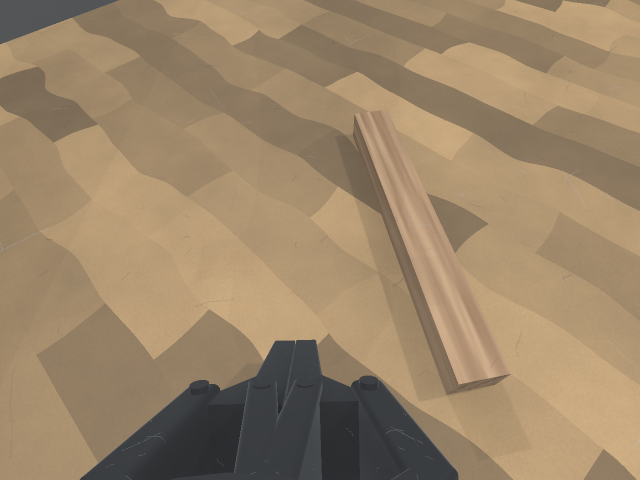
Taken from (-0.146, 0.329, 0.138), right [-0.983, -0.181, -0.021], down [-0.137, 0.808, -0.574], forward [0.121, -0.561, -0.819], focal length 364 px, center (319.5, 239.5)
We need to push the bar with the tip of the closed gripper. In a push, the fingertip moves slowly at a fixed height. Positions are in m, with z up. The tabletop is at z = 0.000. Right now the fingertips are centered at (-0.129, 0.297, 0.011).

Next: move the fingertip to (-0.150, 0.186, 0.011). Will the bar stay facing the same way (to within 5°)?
No
